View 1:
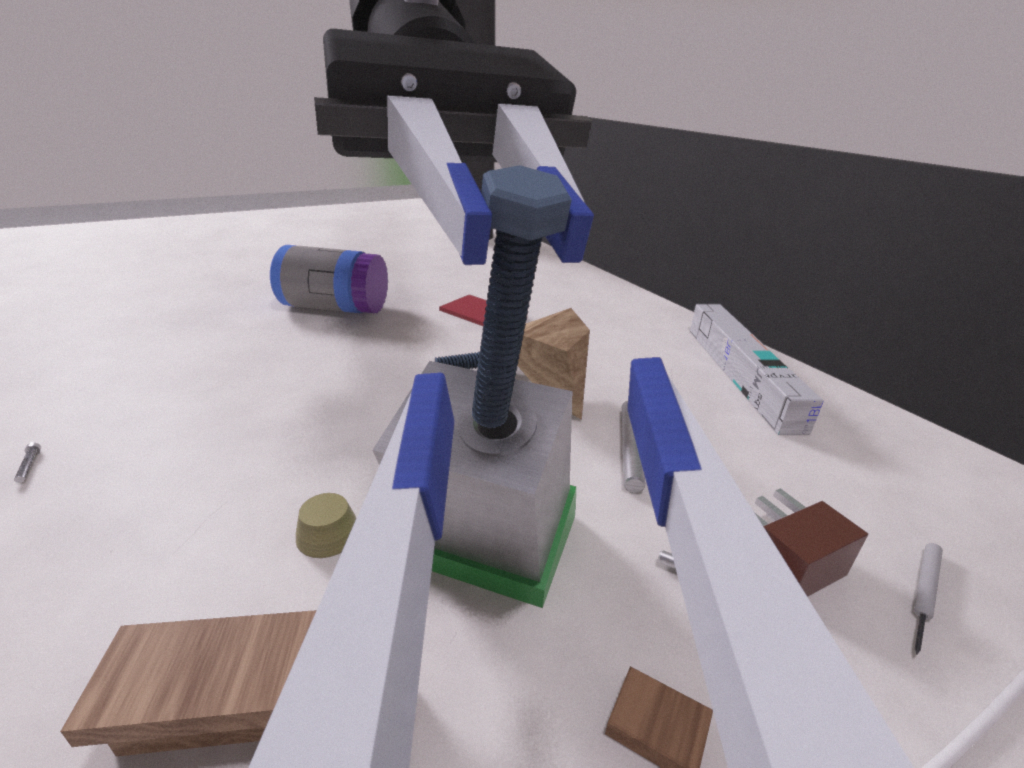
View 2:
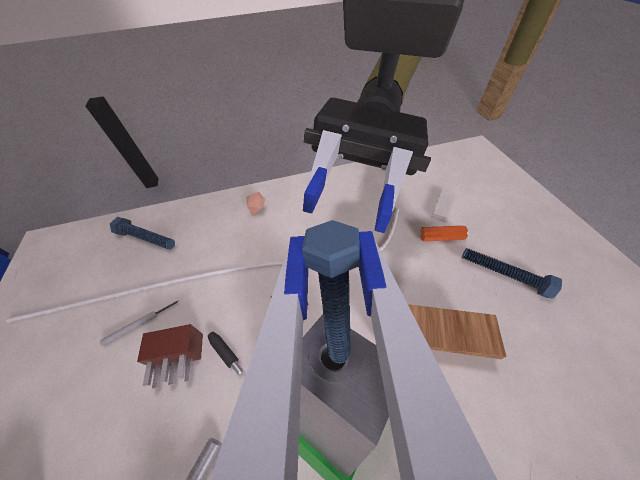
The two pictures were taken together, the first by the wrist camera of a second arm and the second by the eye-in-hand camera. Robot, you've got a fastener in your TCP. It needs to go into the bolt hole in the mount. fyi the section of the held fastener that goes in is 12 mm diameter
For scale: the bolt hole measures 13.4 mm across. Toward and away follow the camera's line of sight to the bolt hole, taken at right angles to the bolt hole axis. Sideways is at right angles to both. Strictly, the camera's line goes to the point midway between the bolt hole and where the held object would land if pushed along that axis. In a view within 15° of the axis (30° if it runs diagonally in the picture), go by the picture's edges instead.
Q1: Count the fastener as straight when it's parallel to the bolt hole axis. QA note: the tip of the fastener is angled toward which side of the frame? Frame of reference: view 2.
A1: Right

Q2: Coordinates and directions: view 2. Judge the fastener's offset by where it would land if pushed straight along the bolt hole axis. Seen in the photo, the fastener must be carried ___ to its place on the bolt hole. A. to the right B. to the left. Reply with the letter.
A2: B

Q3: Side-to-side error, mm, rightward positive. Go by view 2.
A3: 2.1 mm

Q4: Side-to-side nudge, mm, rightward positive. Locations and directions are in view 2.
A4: -2.1 mm

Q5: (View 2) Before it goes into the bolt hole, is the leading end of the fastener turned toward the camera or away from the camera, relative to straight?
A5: away

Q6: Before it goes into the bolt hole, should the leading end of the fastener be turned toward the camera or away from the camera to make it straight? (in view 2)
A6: toward

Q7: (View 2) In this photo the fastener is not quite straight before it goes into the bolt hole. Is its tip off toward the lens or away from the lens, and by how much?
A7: Away from the lens, 5°

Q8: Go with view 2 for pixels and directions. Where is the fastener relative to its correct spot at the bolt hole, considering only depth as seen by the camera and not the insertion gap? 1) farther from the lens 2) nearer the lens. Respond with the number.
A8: 1

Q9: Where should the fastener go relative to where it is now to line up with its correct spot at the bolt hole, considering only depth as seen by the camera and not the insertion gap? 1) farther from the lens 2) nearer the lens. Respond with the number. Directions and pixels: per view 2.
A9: 2

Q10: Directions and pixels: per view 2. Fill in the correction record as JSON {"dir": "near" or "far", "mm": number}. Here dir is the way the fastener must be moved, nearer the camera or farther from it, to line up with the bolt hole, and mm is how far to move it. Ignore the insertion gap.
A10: {"dir": "near", "mm": 0.9}
